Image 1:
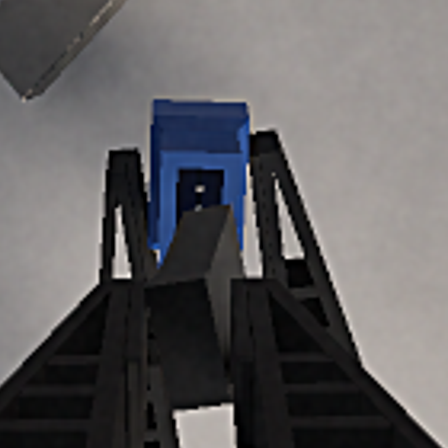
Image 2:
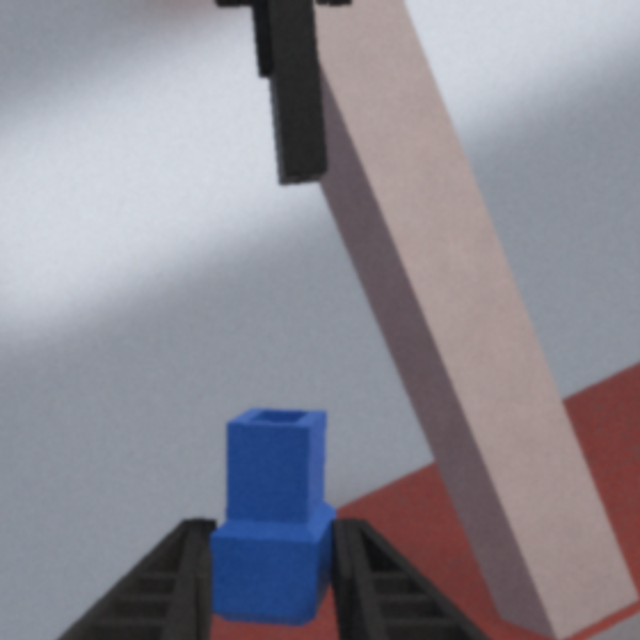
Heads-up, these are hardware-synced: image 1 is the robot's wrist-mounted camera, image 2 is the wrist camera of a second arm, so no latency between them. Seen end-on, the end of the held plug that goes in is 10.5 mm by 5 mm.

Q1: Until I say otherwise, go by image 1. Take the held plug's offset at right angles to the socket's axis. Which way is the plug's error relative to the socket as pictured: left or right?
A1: Right

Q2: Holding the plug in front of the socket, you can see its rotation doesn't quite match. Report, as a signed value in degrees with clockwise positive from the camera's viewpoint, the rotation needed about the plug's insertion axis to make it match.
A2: +14 degrees

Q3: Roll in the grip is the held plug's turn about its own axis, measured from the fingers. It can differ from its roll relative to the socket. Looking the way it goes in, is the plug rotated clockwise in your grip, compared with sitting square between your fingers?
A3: No

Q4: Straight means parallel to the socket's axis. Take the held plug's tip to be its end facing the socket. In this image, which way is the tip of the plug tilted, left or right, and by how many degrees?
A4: Right, 7 degrees

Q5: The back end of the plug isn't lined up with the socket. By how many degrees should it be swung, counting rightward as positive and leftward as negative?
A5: +7°

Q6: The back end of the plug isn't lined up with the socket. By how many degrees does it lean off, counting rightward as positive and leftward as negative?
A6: -7°

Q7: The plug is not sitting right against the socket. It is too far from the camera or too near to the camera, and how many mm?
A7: Too near to the camera, by 3.5 mm.

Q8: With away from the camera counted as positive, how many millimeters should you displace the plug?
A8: 3.5 mm

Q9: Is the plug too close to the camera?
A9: Yes.
